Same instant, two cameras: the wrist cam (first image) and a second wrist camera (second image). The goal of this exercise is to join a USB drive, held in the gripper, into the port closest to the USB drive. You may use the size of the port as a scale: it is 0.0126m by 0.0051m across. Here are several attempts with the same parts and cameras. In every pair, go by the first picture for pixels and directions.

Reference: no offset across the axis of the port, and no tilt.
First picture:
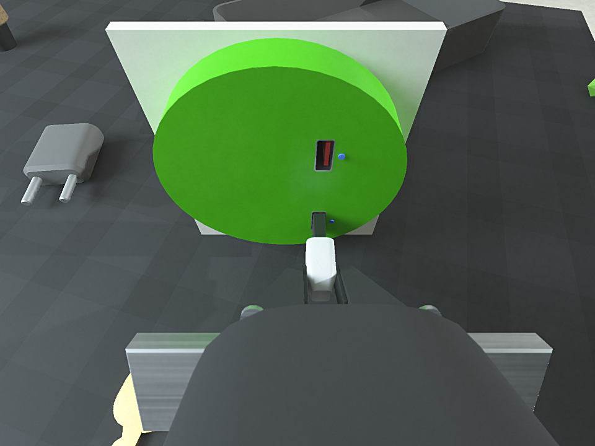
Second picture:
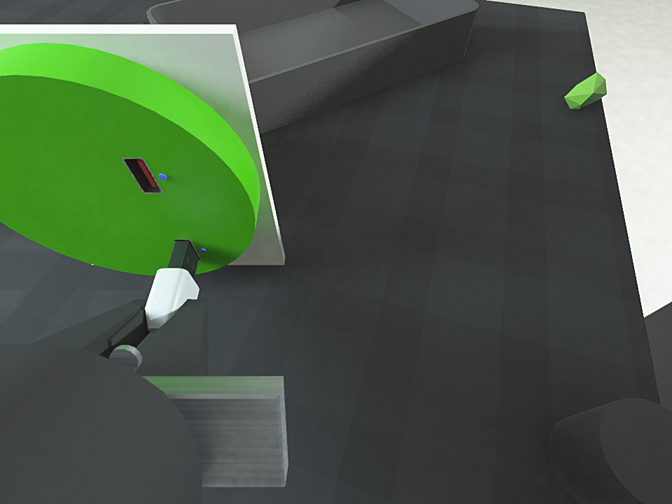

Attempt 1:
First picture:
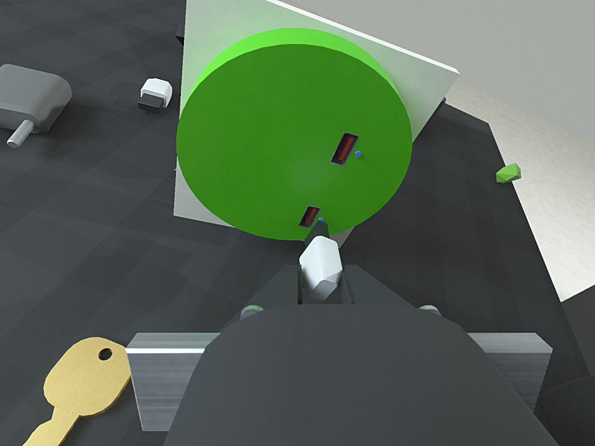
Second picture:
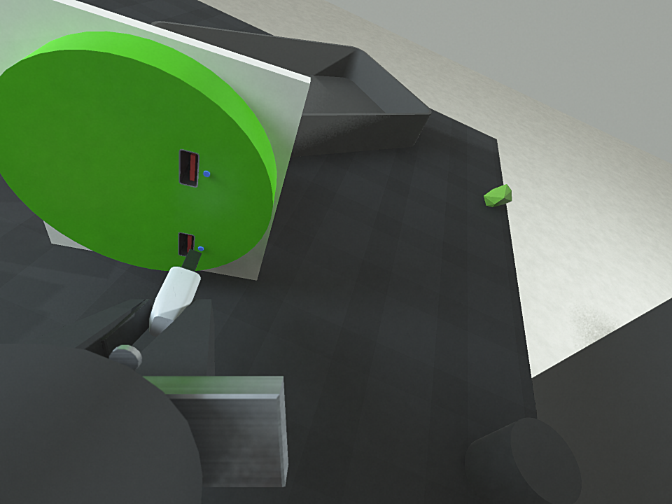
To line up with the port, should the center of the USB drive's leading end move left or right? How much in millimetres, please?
left, 2.4 mm
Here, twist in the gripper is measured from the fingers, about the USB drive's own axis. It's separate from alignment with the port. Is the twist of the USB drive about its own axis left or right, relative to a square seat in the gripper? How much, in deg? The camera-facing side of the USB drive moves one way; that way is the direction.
right, 28 degrees
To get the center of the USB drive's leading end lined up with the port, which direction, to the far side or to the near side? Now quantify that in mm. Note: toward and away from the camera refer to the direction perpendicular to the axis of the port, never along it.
near side, 3.2 mm
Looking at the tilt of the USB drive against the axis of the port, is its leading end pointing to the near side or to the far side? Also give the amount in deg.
far side, 9 degrees
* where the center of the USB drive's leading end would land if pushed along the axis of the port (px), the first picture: (314, 221)
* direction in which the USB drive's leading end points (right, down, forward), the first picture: [-0.03, -0.62, 0.78]

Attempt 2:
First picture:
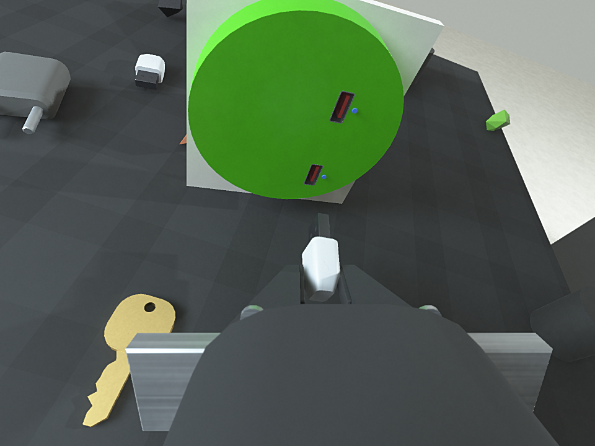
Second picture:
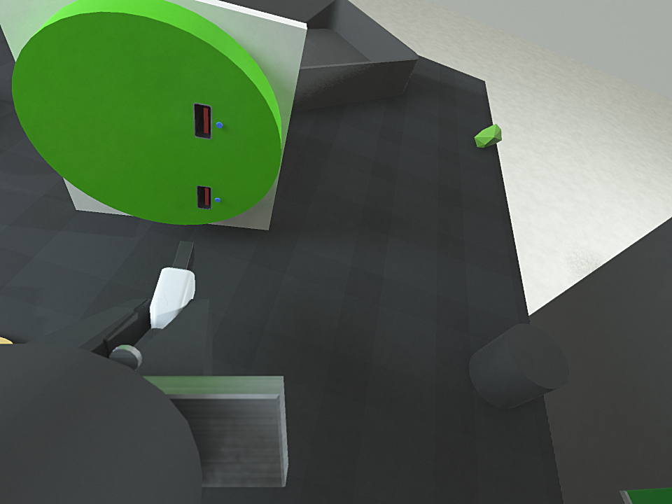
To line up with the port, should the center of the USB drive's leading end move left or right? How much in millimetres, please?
right, 1.2 mm
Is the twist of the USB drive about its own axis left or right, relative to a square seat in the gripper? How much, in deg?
right, 17 degrees
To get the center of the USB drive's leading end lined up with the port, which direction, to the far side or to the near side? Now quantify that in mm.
far side, 2.3 mm
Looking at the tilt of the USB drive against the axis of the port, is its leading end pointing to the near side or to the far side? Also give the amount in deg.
near side, 2 degrees
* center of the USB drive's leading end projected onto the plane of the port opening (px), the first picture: (310, 172)
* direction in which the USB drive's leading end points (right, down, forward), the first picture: [0.00, -0.83, 0.56]

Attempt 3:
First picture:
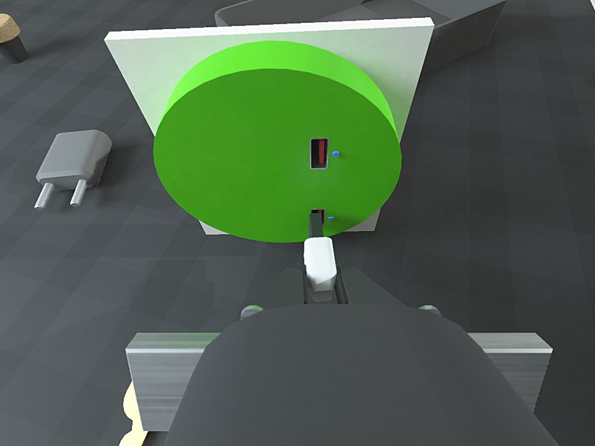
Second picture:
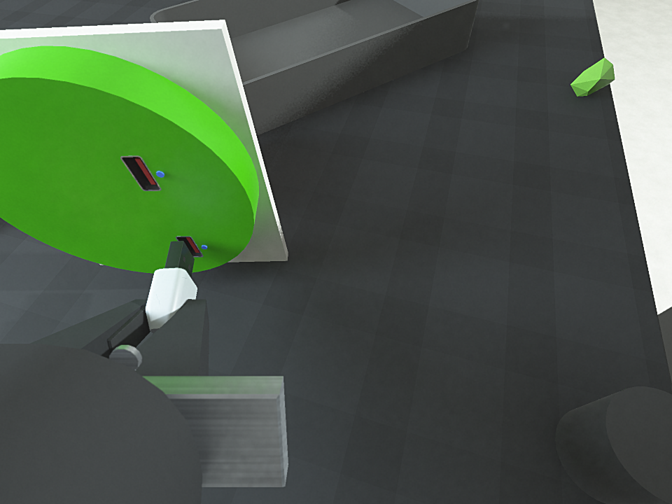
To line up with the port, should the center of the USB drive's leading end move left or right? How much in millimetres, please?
right, 1.5 mm
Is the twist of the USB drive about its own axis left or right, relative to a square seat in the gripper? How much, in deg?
0 degrees
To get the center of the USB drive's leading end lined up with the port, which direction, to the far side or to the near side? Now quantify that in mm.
far side, 1.2 mm
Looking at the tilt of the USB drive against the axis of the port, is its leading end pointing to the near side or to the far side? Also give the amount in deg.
0 degrees
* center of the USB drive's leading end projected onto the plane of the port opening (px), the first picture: (314, 217)
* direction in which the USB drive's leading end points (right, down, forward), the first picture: [-0.07, -0.83, 0.56]

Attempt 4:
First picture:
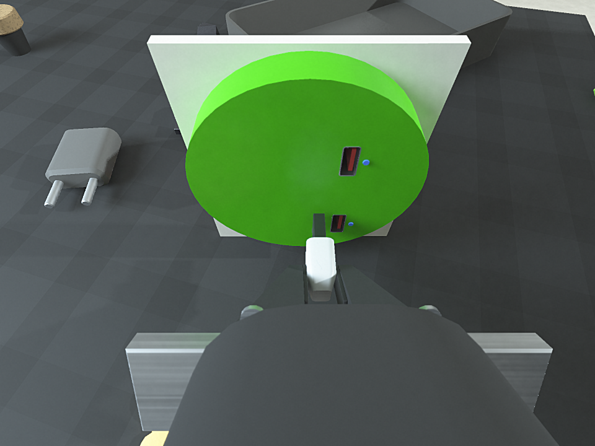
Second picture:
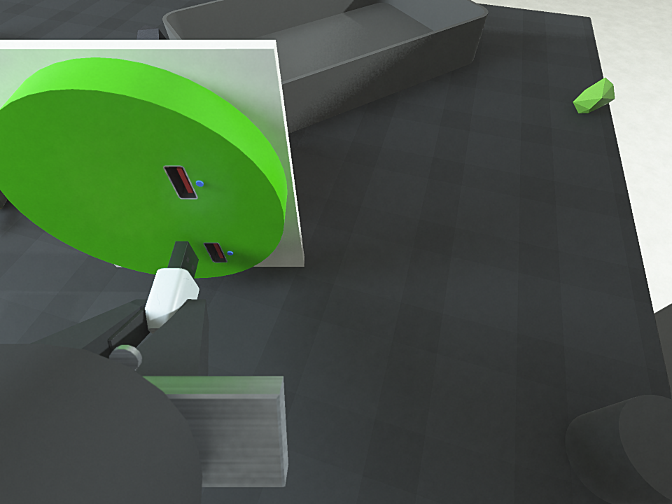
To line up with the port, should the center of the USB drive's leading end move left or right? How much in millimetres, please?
right, 8.1 mm
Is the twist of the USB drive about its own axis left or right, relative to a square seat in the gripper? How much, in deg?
0 degrees
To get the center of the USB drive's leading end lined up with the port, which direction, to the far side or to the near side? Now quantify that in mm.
far side, 5.1 mm
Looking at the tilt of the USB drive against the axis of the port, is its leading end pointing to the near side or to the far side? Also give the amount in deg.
0 degrees
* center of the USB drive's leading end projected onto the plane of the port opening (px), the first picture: (318, 218)
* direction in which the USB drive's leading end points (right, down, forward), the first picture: [0.00, -0.83, 0.56]

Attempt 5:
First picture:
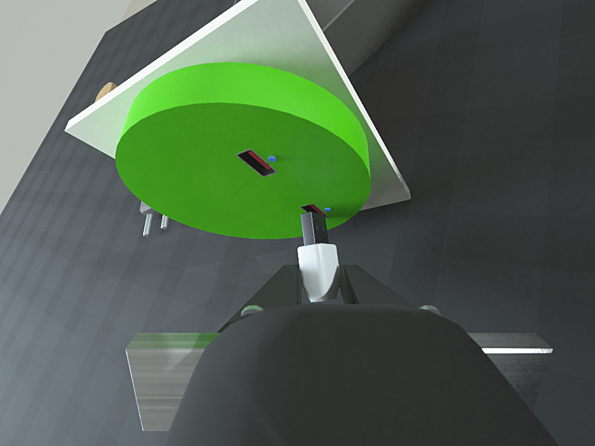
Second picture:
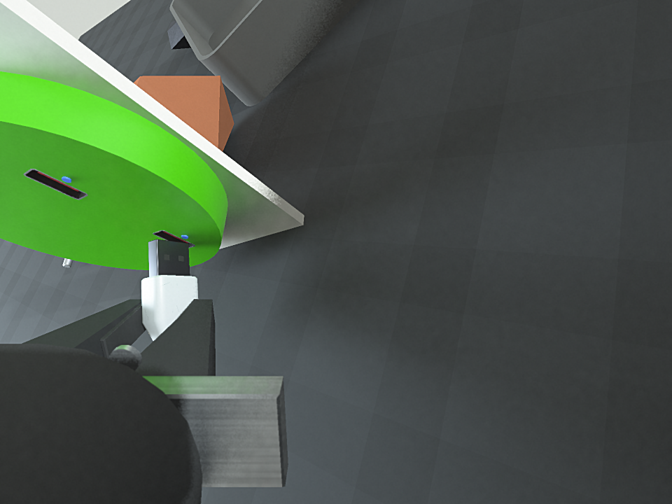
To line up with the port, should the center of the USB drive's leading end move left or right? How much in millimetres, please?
right, 0.7 mm
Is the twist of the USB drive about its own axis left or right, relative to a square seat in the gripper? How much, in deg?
left, 30 degrees
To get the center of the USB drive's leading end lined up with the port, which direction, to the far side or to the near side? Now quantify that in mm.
far side, 1.8 mm
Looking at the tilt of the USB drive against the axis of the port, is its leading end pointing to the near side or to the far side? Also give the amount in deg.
near side, 15 degrees
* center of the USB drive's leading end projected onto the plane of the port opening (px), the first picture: (313, 210)
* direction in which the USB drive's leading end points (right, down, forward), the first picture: [-0.11, -0.98, 0.17]
